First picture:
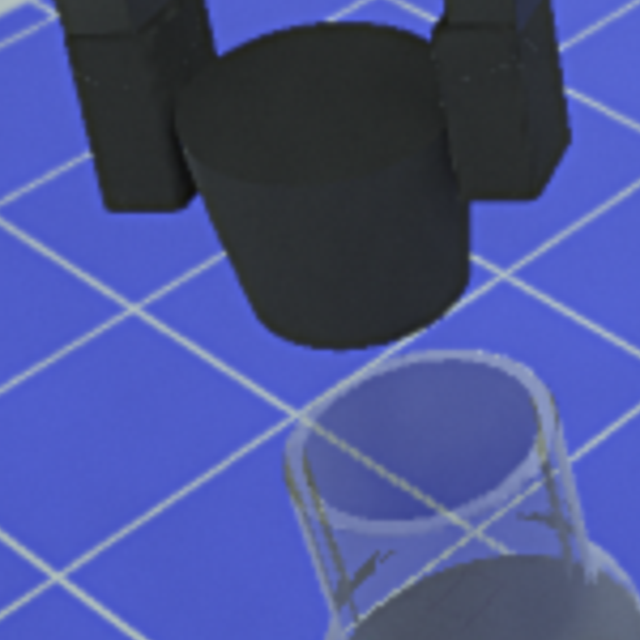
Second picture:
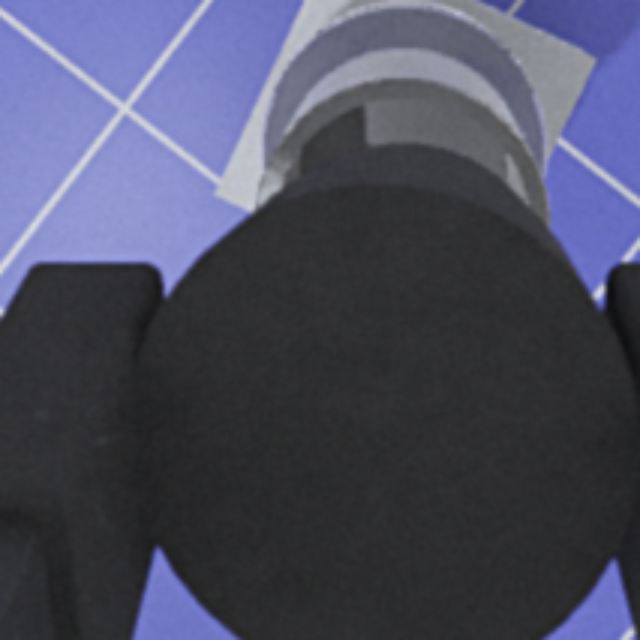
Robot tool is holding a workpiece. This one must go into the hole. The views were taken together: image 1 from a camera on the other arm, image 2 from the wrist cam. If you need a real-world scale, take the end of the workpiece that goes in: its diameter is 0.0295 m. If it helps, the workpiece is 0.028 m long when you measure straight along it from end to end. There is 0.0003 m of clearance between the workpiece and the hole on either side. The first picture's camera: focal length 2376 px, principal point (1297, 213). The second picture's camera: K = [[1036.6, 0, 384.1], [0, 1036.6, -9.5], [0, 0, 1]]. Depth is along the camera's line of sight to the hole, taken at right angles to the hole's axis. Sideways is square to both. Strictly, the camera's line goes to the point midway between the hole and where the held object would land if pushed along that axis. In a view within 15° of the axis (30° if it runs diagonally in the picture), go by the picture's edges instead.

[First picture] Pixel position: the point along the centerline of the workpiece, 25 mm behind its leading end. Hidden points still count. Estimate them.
(325, 118)
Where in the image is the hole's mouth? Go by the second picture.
(402, 226)
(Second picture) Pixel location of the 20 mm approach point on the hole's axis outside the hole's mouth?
(401, 282)
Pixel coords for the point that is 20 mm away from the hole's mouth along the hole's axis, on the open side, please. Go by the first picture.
(389, 326)
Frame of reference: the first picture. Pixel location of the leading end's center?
(361, 277)
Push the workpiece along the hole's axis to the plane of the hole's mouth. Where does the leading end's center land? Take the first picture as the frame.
(413, 453)
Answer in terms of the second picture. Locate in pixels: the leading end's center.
(405, 290)
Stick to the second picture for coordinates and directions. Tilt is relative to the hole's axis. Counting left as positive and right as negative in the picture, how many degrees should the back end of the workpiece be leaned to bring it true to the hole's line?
-3°
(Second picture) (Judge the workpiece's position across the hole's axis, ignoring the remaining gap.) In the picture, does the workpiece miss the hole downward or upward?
It misses upward in the picture.
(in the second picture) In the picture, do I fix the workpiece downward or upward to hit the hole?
Fix it downward in the picture.
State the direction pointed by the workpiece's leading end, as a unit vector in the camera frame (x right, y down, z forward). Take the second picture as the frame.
[0.07, -0.04, 1.00]
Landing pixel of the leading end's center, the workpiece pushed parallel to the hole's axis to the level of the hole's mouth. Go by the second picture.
(405, 201)
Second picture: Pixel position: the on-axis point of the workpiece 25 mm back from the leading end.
(383, 418)
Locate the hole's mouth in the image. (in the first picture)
(421, 437)
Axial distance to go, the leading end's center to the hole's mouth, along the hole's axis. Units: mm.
30.8 mm
